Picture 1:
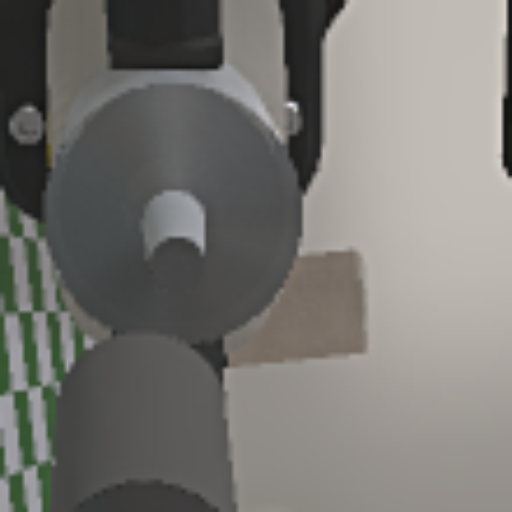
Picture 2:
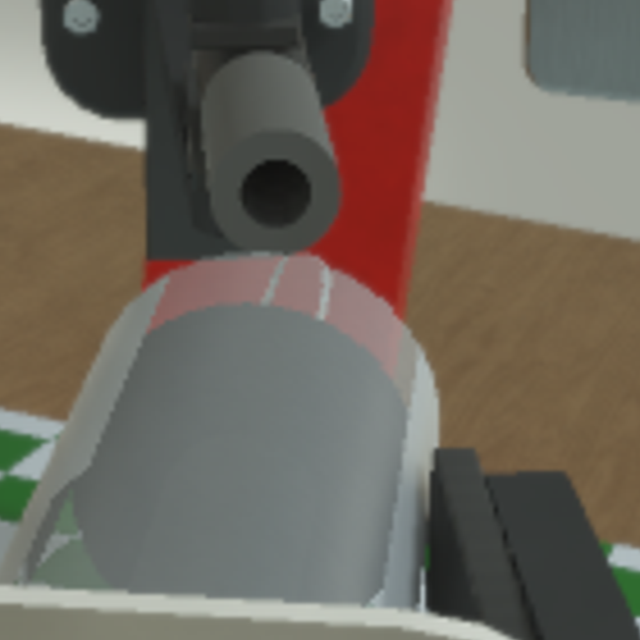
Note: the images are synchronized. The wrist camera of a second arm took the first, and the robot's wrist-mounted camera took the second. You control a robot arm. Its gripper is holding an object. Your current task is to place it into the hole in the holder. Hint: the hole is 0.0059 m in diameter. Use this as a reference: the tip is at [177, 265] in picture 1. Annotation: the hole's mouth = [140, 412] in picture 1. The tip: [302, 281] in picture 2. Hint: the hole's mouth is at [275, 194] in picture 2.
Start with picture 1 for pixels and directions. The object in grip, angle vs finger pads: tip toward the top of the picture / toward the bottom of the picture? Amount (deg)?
up, 10°
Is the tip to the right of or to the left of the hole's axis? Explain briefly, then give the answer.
Tip at [177, 265], hole at [140, 412]
Gap along the axis ≈ 27.3 mm
Pushed straight in, it lands at [188, 410]
Its miss has a component of 47.7 px to the right
Scale that way ≈ 15.58 px/mm
Offset = 47.7 / 15.58 = 3.1 mm
Final answer: right
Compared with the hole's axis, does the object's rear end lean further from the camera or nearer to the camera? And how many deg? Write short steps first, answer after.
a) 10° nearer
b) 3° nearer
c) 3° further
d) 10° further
Tip at [177, 265]
50 mm back along its center line: [170, 178]
If it were straight, that would be at [164, 83]
The difference has a component of 92.6 px further from the camera
At about 10.5 px/mm, that's 92.6 / 10.5 = 8.8 mm
Its rear end leans asin(8.8 / 50) = 10° that way, so its tip points nearer to the camera
Final answer: d
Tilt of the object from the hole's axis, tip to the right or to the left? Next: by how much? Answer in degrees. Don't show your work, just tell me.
0°
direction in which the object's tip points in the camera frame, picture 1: [0.02, 0.36, -0.93]
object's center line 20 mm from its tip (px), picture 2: [269, 394]
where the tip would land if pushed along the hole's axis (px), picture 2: [277, 158]
